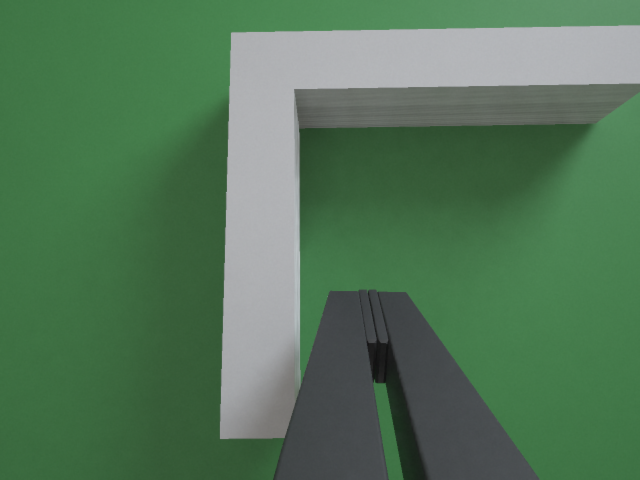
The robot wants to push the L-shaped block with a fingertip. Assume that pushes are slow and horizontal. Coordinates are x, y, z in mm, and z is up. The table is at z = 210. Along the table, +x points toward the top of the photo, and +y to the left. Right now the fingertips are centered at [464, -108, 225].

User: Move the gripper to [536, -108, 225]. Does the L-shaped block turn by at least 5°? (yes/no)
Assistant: no

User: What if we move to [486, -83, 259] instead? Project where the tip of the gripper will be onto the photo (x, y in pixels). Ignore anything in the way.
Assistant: [230, 165]

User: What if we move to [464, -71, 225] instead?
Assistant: [208, 307]

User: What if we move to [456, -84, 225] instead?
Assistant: [261, 341]

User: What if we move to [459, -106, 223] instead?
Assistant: [356, 326]
